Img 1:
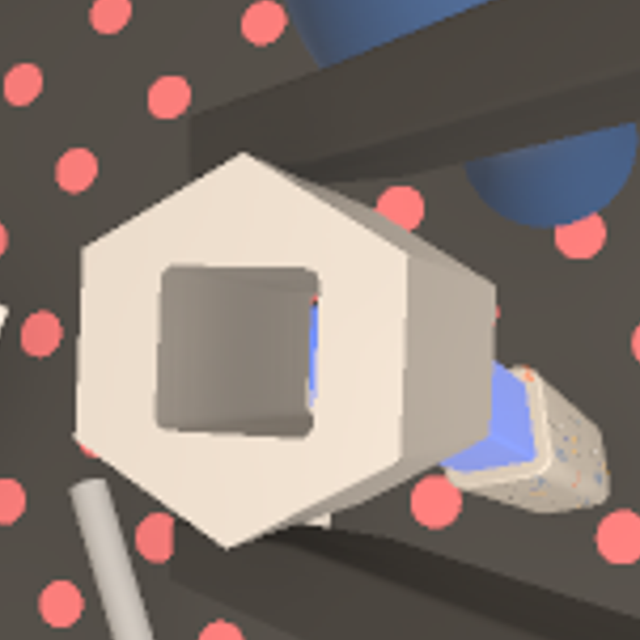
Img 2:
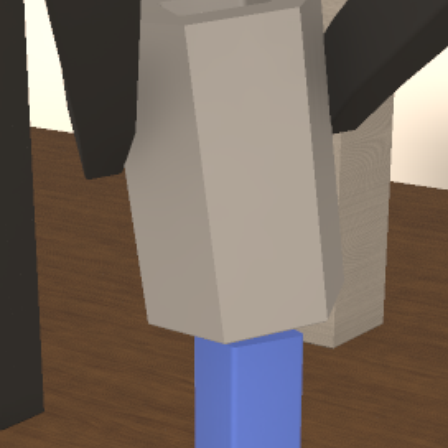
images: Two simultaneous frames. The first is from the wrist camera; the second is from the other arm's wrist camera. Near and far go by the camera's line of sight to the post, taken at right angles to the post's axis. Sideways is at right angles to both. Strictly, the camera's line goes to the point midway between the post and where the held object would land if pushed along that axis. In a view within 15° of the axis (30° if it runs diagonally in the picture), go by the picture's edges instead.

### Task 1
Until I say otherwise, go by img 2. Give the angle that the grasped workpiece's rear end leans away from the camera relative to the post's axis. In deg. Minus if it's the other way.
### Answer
-4
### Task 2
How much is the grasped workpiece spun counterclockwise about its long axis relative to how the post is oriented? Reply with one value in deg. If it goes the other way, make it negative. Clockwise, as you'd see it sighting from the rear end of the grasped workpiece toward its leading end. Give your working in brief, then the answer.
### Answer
Across its leading end, its midline runs from [154, 323] to [338, 284]
Matched to the post, that would run from [162, 330] to [328, 277]
So it's rolled about 13° clockwise
=> -13
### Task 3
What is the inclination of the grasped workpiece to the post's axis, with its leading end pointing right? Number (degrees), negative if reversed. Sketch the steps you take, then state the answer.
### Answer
Leading end at [248, 303]
30 mm back along its center line: [225, 104]
If it were straight, that would be at [250, 100]
The difference has a component of 25.0 px left
At about 7.09 px/mm, that's 25.0 / 7.09 = 3.5 mm
Its rear end leans asin(3.5 / 30) = 7° that way, so its leading end points right
=> 7
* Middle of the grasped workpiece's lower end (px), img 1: [368, 356]
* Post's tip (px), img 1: [361, 355]
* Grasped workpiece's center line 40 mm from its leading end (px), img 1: [251, 351]
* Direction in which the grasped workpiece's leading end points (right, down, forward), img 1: [0.43, 0.04, 0.90]
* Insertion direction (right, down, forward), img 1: [0.46, 0.18, 0.87]
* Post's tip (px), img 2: [248, 329]
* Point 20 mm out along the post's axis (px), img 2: [249, 200]
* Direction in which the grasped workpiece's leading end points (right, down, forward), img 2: [0.10, 0.89, 0.45]
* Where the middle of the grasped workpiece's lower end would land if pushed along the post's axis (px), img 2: [248, 334]
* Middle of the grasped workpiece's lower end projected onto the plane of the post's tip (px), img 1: [380, 362]
